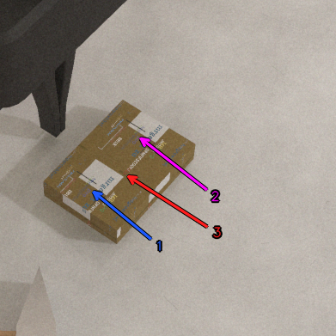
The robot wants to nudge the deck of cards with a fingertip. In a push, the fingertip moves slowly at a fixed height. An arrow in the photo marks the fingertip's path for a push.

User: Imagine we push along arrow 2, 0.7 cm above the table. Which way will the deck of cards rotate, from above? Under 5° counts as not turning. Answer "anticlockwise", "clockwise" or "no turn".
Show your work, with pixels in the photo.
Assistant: The push goes from (206, 189) to (141, 138).
In the photo, it goes mostly left.
The center of mass is at (119, 169).
The push's line passes above the center of mass.
Pushing left, above the center of mass, turns it counterclockwise.
Answer: anticlockwise
